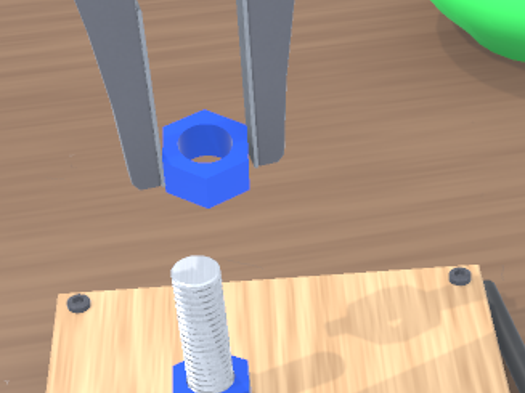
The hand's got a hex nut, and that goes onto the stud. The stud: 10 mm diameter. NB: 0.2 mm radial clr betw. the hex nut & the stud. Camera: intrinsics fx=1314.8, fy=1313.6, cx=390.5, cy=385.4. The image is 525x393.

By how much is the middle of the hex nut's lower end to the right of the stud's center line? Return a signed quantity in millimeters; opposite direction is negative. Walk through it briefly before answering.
Leading end at [207, 174], stud at [195, 269]
Gap along the axis ≈ 14.6 mm
Pushed straight on, it lands at [215, 234]
Its miss has a component of 24.2 px right
Scale that way ≈ 5.04 px/mm
Offset = 24.2 / 5.04 = 4.8 mm
Answer: +4.8
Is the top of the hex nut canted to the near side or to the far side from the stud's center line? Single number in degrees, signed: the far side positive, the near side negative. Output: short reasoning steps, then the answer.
If it were straight, the hex nut would be seen about 56° from end-on
It's seen about 44° from end-on
Its top leans 56 - 44 = 12° to the near side, so its leading end points to the far side
Answer: -12
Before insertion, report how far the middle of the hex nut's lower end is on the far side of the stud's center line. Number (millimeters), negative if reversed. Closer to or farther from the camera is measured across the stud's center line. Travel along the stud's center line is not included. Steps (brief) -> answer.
Leading end at [207, 174], stud at [195, 269]
Gap along the axis ≈ 14.6 mm
Pushed straight on, it lands at [215, 234]
Its miss has a component of 32.9 px to the far side
Scale that way ≈ 3.08 px/mm
Offset = 32.9 / 3.08 = 10.7 mm
Answer: +10.7
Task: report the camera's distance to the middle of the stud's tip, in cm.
26.2 cm
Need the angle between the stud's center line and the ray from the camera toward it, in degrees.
52 degrees
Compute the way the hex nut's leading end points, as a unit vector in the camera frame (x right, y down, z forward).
[-0.06, 0.57, 0.82]
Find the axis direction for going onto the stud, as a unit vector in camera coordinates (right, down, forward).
[0.01, 0.72, 0.70]
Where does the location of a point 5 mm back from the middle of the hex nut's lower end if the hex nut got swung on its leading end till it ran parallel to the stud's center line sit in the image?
[204, 153]
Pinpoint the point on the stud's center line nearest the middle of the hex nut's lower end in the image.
[186, 209]
